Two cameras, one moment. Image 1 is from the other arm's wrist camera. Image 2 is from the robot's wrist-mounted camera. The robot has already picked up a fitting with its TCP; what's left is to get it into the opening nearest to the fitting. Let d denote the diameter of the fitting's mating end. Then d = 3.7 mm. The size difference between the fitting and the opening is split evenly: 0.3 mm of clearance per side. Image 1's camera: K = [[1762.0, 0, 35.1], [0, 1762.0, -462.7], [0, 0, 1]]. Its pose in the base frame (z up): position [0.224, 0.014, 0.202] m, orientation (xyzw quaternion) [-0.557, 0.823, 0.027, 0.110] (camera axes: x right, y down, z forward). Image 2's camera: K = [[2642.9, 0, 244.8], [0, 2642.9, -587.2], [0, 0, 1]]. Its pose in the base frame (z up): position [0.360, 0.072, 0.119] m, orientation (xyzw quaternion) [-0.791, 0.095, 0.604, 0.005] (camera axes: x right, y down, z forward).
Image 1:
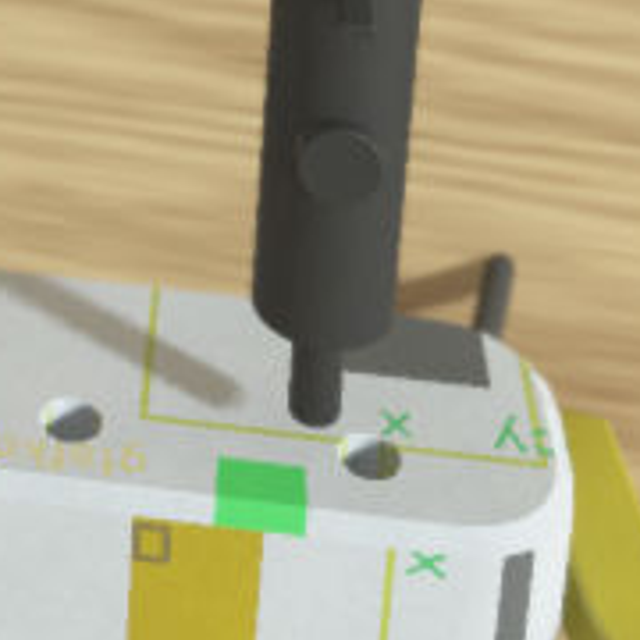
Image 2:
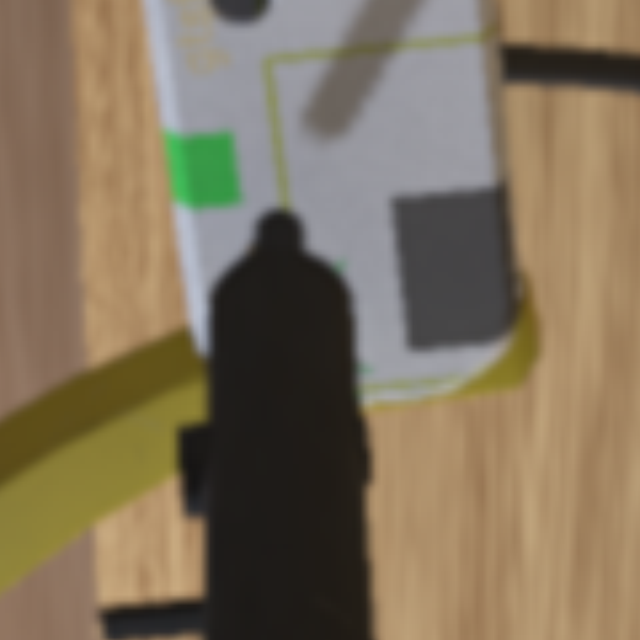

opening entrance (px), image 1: [369, 456]
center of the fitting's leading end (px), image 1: [313, 410]
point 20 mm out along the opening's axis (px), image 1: [392, 199]
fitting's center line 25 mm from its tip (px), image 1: [339, 84]
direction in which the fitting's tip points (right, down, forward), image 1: [-0.03, 0.97, 0.22]
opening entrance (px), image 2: [275, 255]
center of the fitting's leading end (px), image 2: [279, 229]
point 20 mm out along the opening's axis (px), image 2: [279, 455]
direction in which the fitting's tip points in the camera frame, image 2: [0.00, -0.32, 0.95]
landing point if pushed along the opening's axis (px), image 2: [278, 206]
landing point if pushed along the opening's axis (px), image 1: [311, 442]

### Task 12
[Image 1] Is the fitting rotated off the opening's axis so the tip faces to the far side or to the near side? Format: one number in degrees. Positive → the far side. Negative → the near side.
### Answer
0

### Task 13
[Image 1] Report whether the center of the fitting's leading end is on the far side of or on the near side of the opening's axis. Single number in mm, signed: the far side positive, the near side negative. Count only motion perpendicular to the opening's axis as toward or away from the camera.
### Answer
0.3

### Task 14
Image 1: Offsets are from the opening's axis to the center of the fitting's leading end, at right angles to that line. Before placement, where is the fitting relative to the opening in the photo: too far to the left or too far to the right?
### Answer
It's too far to the left.
